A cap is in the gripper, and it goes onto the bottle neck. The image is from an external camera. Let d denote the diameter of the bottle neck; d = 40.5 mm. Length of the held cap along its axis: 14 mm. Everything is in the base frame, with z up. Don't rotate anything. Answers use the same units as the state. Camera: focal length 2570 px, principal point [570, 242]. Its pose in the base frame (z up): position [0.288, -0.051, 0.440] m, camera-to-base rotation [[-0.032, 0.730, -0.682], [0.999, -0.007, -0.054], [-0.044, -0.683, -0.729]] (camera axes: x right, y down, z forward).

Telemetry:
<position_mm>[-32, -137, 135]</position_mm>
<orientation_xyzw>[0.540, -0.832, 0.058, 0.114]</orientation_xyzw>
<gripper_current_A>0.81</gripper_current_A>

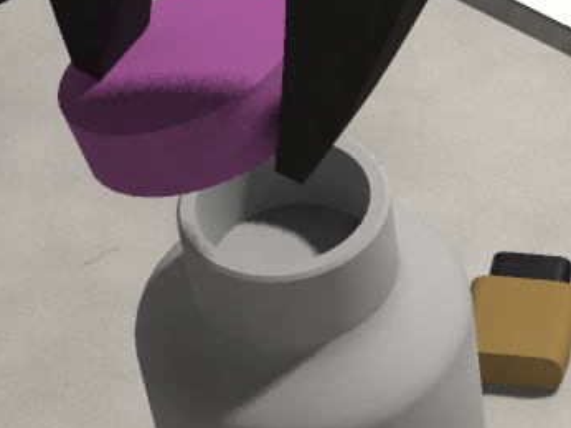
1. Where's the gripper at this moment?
[-32, -137, 135]

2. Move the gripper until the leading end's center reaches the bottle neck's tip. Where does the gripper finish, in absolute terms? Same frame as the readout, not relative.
[-46, -129, 100]

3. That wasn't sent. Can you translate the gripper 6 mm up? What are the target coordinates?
[-32, -137, 141]
